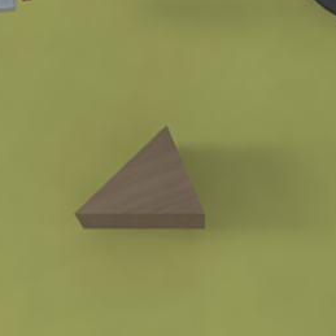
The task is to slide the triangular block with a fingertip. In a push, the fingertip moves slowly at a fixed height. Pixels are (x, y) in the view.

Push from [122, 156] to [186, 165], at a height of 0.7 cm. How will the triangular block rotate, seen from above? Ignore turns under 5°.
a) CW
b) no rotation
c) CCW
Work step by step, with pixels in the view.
In the view, it goes mostly right.
The center of mass is at [150, 192]. Projected to the push's height, it's at [151, 198].
The push's line passes above the center of mass.
Pushing right, above the center of mass, turns it clockwise.
Answer: a
